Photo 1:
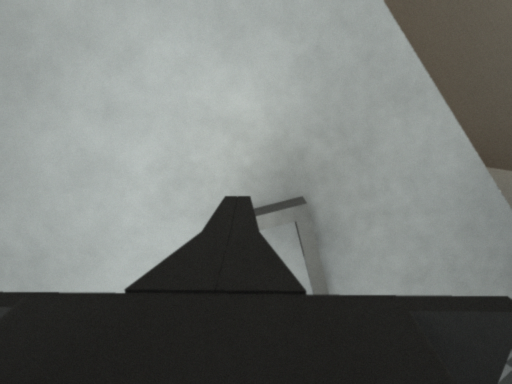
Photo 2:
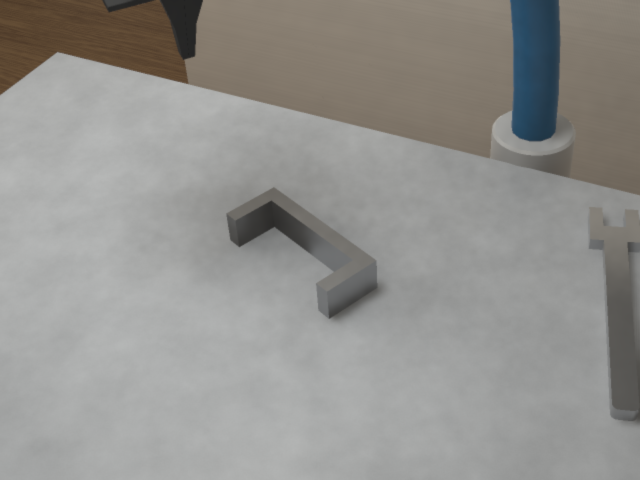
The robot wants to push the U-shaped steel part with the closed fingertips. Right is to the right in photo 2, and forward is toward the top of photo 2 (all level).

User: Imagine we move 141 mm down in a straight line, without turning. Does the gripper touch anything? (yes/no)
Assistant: no
